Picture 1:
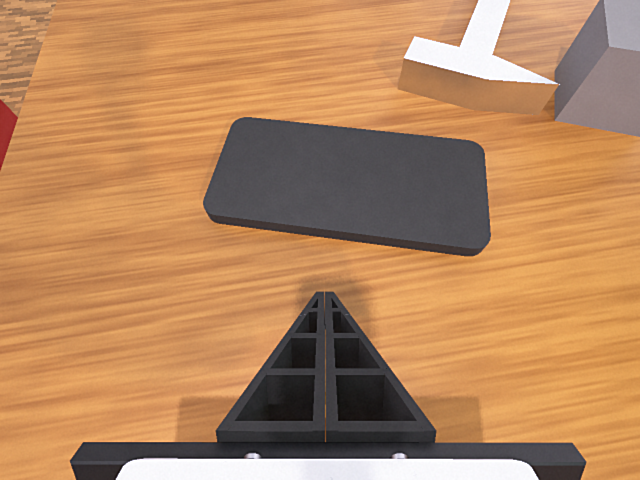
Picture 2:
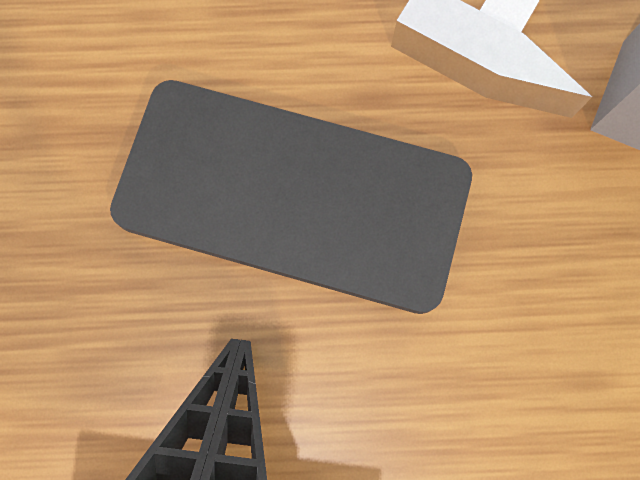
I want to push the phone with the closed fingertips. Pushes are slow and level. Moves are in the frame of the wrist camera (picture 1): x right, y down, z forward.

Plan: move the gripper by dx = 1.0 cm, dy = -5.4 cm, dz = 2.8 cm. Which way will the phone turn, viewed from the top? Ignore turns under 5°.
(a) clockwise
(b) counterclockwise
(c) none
c

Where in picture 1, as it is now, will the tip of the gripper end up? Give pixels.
[341, 196]

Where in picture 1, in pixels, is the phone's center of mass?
[348, 180]

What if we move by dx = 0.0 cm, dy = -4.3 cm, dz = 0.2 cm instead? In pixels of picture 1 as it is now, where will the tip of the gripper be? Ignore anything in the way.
[324, 211]
